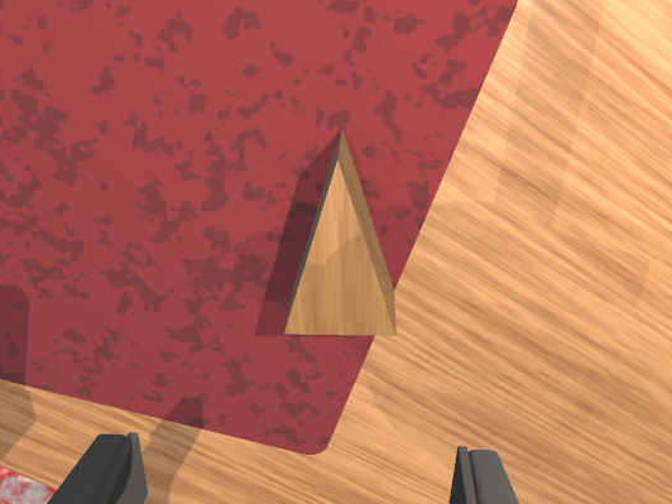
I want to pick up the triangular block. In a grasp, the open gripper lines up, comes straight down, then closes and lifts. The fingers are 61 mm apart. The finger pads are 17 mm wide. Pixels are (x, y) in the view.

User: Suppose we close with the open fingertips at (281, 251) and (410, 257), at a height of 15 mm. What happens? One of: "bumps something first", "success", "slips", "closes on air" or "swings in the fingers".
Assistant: success
